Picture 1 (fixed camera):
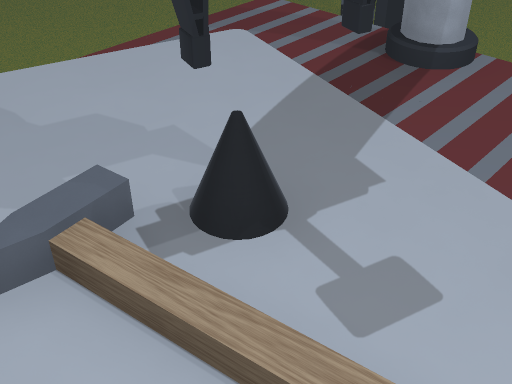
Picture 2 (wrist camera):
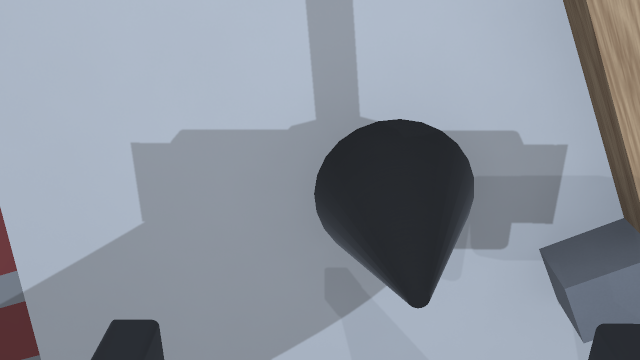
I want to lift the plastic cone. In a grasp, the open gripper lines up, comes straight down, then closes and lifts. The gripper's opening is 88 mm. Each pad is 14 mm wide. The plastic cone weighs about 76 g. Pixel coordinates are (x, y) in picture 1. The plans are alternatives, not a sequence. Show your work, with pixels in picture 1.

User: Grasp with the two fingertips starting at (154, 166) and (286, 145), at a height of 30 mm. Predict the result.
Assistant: Way in: clear.
The fingers overlap it by 17 mm from their tips.
They meet a corner or a slope.
That's too steep for friction to hold.
Answer: It slips out as the fingers close.

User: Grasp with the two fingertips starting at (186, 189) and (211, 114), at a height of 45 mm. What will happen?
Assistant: Way in: clear.
Between the pads: nothing. They close 3 mm to the side of it.
Answer: The fingers miss it, and close on air.

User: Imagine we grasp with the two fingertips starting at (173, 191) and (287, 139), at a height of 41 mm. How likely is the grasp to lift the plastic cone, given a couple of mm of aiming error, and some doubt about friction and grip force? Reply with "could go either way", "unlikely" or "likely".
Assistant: Way in: clear.
The fingers overlap it by 29 mm from their tips.
Width at the pads: 29 mm
Once gripped, the pads press on it about 25° from head-on.
Weight: about 76 g
Center of mass: (238, 183), 6 mm horizontally from the middle of where it's gripped
The pads can hold that.
Answer: likely

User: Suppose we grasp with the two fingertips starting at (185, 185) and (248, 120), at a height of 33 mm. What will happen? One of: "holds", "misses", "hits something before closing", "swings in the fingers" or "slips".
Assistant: Way in: clear.
The fingers overlap it by 15 mm from their tips.
They meet a corner or a slope.
That's too steep for friction to hold.
Answer: slips

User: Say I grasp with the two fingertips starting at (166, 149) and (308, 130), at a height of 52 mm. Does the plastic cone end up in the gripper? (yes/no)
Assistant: Way in: clear.
The fingers overlap it by 17 mm from their tips.
Width at the pads: 20 mm
Once gripped, the pads press on it about 25° from head-on.
Weight: about 76 g
Center of mass: (238, 183), 1 mm horizontally from the middle of where it's gripped
The pads can hold that.
Answer: yes

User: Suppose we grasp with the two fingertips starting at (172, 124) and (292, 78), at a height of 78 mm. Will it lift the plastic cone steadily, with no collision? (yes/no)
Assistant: Way in: clear.
Between the pads: nothing. They close 9 mm short of it.
Answer: no
